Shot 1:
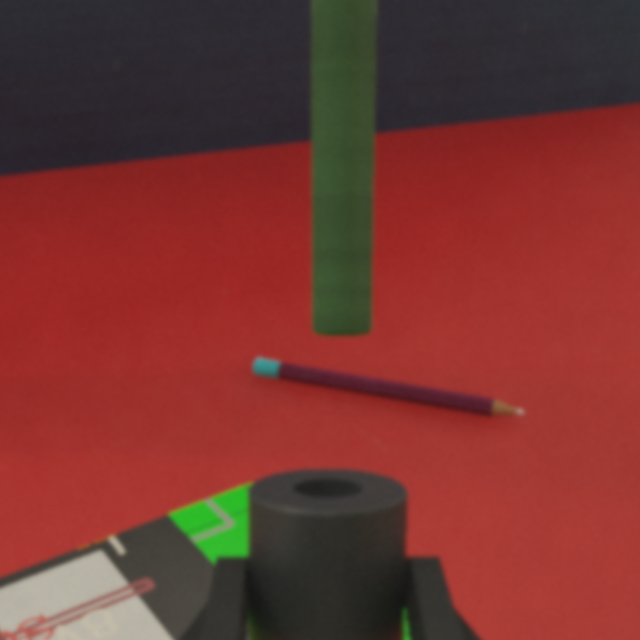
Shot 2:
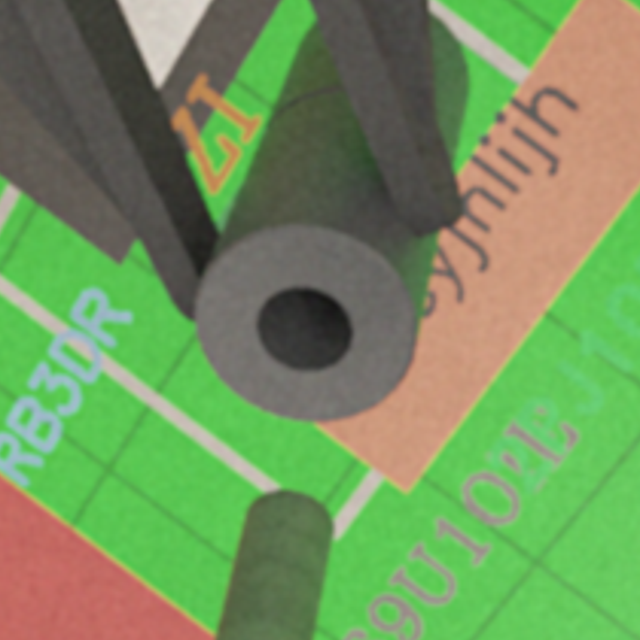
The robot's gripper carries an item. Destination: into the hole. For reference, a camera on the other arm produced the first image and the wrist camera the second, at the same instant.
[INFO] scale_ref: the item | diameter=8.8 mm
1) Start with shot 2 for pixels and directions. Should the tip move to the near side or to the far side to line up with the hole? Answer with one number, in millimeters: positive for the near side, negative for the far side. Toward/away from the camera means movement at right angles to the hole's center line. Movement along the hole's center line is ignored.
8
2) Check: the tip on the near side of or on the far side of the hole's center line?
Far side
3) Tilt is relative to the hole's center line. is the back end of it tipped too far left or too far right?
right
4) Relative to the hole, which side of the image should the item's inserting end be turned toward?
Right
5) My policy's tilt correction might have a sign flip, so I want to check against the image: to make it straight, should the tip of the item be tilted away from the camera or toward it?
The tip should be tilted away from the camera.
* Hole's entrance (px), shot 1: (327, 487)
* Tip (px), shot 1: (341, 334)
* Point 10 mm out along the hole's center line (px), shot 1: (328, 418)
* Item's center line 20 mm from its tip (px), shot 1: (342, 190)
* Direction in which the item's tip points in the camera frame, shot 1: [0.00, 0.98, 0.20]
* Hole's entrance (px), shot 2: (304, 330)
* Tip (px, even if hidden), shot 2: (290, 520)
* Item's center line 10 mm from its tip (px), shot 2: (275, 589)
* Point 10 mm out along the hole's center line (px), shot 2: (288, 382)
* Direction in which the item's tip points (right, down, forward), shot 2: [0.14, -0.69, 0.71]
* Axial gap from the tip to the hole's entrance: 20 mm
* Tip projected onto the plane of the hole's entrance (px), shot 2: (322, 403)
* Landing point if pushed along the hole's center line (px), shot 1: (340, 472)
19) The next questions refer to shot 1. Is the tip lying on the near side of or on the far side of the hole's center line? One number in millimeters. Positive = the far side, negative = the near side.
9
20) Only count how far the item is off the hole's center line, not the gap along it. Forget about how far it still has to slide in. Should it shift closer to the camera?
Yes
